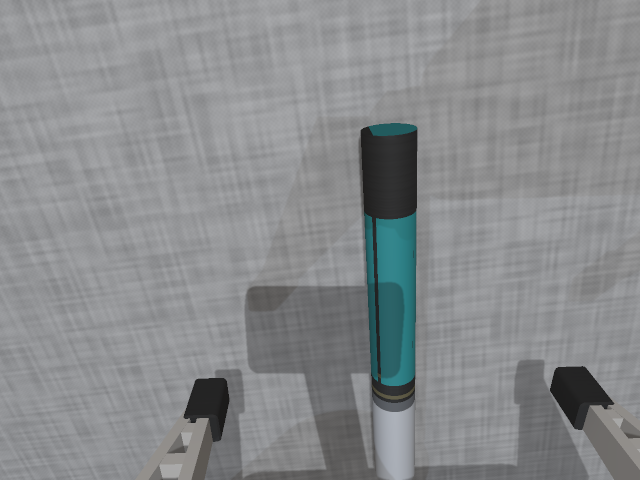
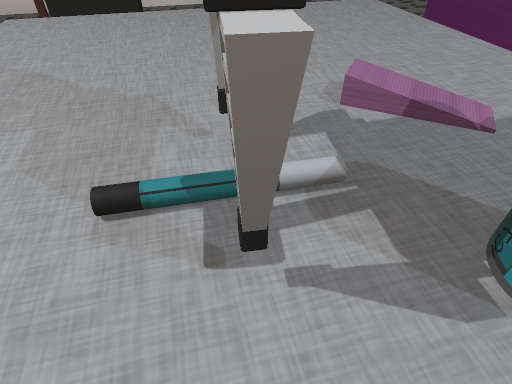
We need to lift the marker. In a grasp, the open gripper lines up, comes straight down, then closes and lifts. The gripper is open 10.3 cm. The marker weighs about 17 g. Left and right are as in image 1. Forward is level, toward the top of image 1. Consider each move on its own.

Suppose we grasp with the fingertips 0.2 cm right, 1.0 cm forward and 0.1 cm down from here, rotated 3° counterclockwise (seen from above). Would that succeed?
No

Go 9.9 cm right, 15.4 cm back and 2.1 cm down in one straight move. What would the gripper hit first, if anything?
The plastic wedge

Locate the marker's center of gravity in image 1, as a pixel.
(392, 331)

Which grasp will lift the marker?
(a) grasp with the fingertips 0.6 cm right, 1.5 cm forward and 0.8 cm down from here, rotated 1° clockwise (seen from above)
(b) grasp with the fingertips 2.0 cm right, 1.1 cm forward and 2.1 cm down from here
(b)

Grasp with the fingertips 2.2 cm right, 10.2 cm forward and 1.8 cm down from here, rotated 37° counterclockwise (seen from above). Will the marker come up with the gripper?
No

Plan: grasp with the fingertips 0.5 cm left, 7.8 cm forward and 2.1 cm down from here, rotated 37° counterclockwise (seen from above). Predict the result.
It slips out as the fingers close.

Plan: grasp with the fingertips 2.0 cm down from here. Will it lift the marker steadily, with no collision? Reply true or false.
true

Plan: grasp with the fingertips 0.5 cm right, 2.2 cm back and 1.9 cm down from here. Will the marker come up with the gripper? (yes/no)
yes

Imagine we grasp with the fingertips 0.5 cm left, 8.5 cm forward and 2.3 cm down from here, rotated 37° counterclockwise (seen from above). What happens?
A finger catches its edge, and pushes it aside.

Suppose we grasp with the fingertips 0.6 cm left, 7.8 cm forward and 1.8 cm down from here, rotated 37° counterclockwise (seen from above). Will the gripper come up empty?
Yes.

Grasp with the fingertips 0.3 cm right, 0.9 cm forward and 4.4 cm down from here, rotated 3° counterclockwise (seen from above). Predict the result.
A finger hits the table on the way in.

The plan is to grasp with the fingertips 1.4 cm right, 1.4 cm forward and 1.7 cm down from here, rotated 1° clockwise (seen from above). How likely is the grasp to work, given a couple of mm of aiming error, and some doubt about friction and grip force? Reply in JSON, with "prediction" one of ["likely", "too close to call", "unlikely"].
{"prediction": "too close to call"}
